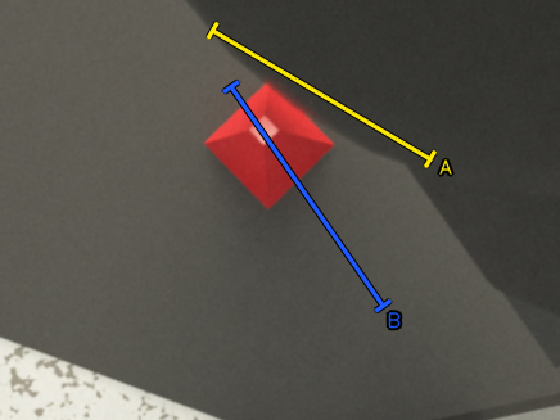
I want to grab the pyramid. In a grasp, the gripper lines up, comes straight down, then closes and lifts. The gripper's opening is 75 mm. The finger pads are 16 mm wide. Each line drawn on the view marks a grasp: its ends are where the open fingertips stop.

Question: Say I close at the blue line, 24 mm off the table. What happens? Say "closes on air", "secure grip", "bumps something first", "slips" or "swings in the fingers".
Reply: secure grip
